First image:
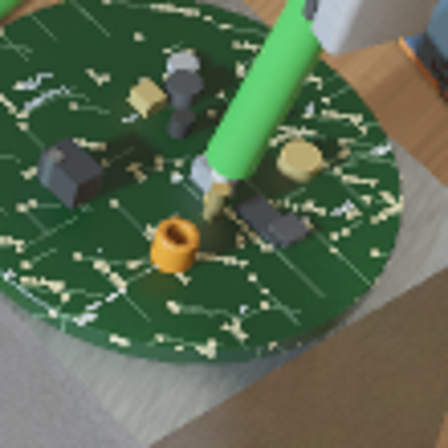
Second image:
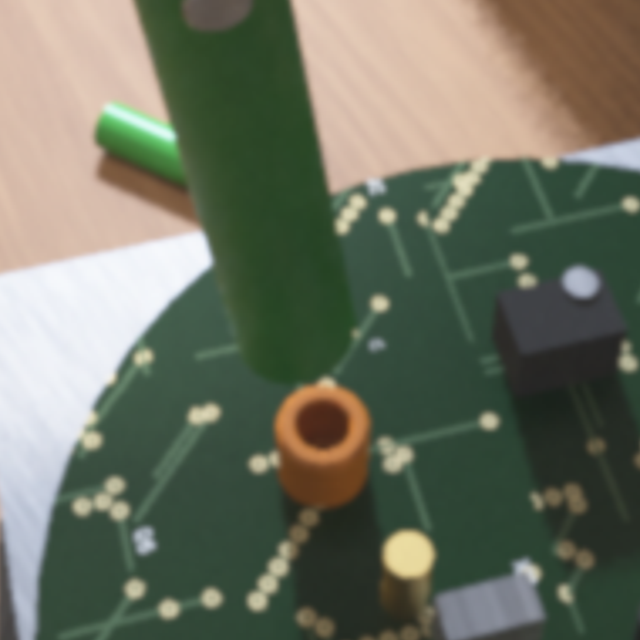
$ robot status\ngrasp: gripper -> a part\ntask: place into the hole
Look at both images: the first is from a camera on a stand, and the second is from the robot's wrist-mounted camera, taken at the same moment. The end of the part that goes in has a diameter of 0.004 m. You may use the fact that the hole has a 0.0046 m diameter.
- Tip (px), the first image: (220, 177)
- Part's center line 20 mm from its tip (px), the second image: (268, 221)
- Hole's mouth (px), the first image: (178, 233)
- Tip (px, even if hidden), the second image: (304, 364)
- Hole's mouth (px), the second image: (323, 424)
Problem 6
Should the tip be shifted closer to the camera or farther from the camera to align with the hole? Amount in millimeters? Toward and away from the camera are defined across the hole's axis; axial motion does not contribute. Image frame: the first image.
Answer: 1 mm closer
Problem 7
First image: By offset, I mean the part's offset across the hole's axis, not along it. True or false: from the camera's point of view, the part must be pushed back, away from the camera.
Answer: False
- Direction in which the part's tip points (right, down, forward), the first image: [-0.26, 0.58, 0.77]
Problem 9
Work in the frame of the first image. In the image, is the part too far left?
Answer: No
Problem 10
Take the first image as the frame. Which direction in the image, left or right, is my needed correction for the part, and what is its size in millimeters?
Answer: Left, 4 mm
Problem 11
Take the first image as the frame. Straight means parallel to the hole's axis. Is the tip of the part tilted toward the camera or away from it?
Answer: away
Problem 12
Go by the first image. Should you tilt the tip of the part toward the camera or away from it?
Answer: toward
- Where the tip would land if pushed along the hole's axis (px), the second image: (303, 470)
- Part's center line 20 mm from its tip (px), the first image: (259, 107)
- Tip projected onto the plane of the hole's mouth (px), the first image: (203, 234)
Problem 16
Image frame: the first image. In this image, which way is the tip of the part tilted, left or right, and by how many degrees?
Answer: Left, 8 degrees
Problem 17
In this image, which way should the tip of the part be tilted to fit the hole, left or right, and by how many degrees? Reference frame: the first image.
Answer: Right, 8 degrees
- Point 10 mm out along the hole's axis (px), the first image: (189, 196)
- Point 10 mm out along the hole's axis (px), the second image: (324, 356)
